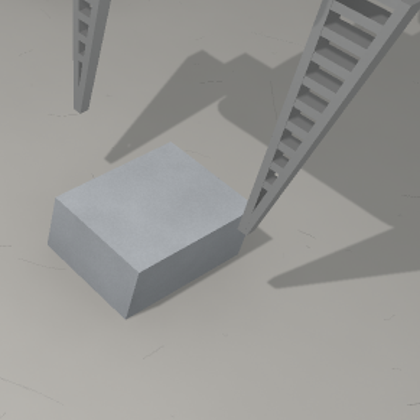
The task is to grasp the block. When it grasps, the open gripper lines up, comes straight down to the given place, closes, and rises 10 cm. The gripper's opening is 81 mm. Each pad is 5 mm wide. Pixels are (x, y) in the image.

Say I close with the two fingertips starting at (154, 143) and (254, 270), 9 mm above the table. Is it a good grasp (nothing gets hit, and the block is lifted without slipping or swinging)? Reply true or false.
false
